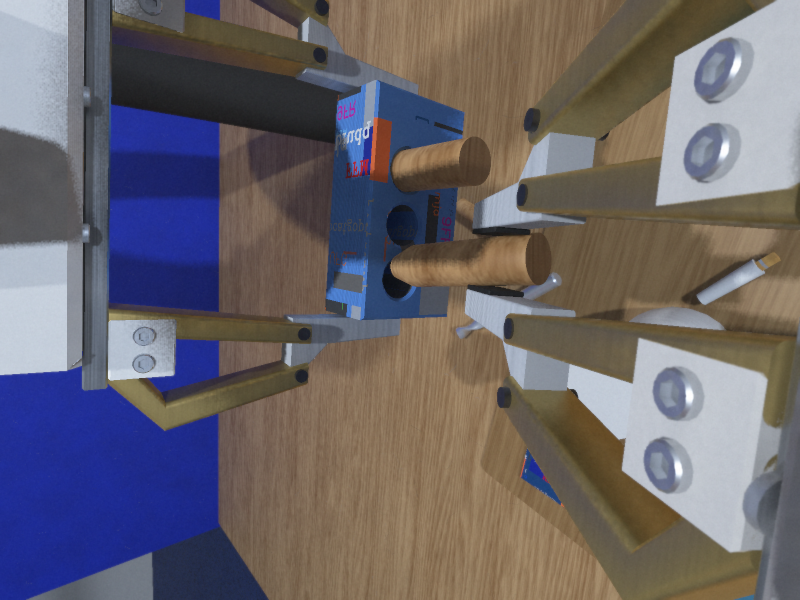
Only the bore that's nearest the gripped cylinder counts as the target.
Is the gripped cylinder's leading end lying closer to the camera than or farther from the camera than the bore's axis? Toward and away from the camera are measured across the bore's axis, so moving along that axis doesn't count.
closer

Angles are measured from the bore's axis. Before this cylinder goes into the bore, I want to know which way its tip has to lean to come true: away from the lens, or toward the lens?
Away from the lens

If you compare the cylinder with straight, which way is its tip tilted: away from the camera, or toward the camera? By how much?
Toward the camera, 5 degrees

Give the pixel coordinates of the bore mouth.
(400, 278)

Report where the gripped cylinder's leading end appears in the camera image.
(399, 266)

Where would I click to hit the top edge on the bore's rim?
(403, 258)

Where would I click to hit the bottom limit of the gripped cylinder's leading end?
(398, 278)

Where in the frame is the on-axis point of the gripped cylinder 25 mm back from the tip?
(454, 263)

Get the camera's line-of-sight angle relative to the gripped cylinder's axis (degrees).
45

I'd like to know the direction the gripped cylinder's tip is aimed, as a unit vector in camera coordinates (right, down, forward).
[-0.71, -0.01, 0.71]

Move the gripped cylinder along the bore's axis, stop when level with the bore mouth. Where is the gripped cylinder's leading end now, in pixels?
(395, 266)

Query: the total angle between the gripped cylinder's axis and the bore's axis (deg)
9
